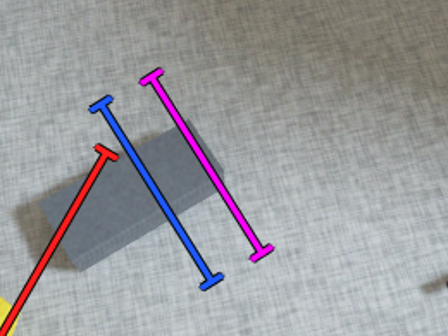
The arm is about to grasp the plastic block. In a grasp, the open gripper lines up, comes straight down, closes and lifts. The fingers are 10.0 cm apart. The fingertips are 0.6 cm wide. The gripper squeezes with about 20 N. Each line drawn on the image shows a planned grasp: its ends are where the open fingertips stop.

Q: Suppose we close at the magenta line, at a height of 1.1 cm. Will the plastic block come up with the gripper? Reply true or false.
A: true
